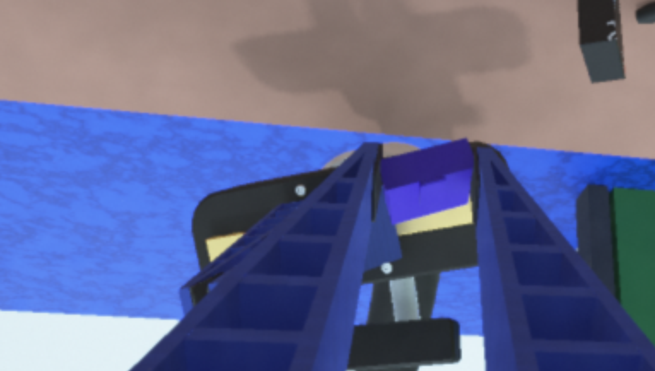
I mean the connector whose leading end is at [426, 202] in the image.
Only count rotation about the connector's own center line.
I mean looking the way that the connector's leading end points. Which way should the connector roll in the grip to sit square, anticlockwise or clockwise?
clockwise
